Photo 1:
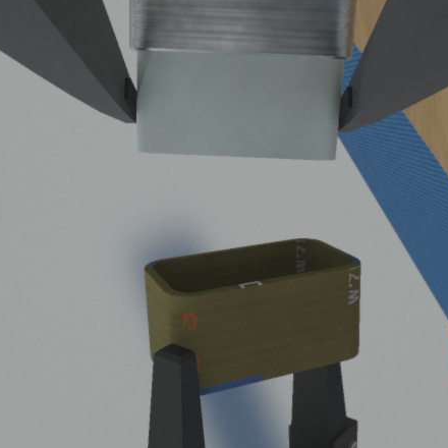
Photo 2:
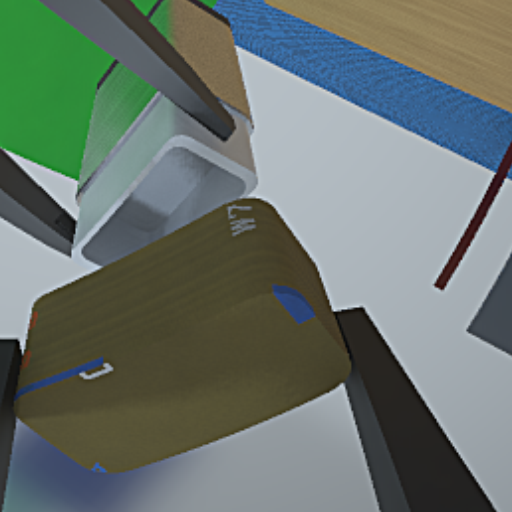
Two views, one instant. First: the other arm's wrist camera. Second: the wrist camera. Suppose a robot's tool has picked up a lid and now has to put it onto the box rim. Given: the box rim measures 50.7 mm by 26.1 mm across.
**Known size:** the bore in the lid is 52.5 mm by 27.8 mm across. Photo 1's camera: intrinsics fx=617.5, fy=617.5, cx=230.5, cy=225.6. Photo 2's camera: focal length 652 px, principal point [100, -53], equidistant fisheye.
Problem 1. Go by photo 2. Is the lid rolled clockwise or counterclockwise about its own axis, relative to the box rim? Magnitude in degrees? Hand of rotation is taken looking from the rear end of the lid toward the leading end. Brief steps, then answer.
Across its leading end, its midline runs from [64, 347] to [295, 236]
Matched to the box rim, that would run from [100, 370] to [260, 207]
So it's rolled about 23° clockwise
=> clockwise, 23°

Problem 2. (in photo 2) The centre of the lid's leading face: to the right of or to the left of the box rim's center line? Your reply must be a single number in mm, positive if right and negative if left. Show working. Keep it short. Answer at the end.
Leading end at [174, 299], box rim at [160, 222]
Gap along the axis ≈ 31.7 mm
Pushed straight on, it lands at [173, 207]
Its miss has a component of 13.0 px right
Scale that way ≈ 4.01 px/mm
Offset = 13.0 / 4.01 = 3.2 mm
=> 3.2

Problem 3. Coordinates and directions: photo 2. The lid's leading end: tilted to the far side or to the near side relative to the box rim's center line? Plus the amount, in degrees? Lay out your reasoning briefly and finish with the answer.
If it were straight, the lid would be seen about 47° from end-on
It's seen about 44° from end-on
Its rear end leans 47 - 44 = 3° to the near side, so its leading end points to the far side
=> far side, 3°

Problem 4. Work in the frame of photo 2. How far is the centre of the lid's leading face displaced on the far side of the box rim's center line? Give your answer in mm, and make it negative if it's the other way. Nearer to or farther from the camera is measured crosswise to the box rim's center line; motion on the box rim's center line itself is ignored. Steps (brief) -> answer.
Photo 2: leading end at [174, 299], box rim at [160, 222]
Photo 1: leading end at [252, 263], box rim at [235, 149]
Let g be the gap along the axis, d the offset away from photo 2's camera, and s the offset to the right in photo 2
s ≈ 3.2 mm
In photo 2 it looks 16.7 mm out along the axis: 0.65 g + 0.76 d - 0.01 s = 16.7
In photo 1 it looks 31.5 mm out along the axis: 0.99 g - 0.07 d - 0.11 s = 31.5
Solving: g = 31.8 mm, d = -5.2 mm
=> -5.2

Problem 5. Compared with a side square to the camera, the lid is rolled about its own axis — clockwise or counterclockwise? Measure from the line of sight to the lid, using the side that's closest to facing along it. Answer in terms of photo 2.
counterclockwise

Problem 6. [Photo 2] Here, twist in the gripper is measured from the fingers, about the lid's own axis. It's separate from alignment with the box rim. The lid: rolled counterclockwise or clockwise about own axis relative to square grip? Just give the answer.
counterclockwise
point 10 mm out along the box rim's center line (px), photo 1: [234, 186]
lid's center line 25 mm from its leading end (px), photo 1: [254, 344]
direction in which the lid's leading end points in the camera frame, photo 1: [-0.03, -0.97, -0.26]
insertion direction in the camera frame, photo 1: [0.04, -0.97, -0.25]
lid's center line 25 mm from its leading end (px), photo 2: [180, 389]
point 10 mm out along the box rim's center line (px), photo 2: [160, 248]
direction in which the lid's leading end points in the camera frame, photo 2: [0.04, -0.22, 0.97]
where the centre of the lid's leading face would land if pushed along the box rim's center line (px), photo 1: [258, 150]
